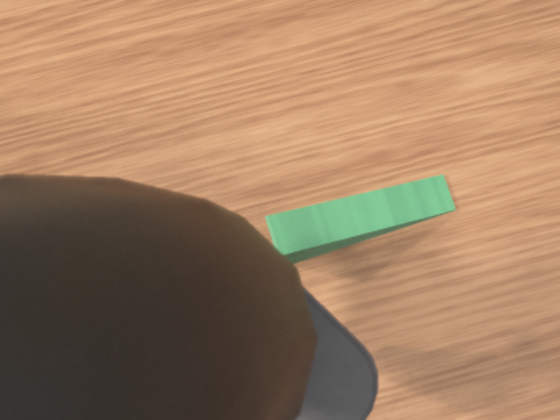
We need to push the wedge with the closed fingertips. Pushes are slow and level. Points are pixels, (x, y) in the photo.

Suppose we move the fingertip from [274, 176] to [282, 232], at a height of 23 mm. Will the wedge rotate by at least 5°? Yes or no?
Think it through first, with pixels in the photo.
In the photo, it goes mostly down.
The center of mass is at [340, 223].
The push's line passes left of the center of mass.
Pushing down, left of the center of mass, turns it counterclockwise.
Answer: Yes
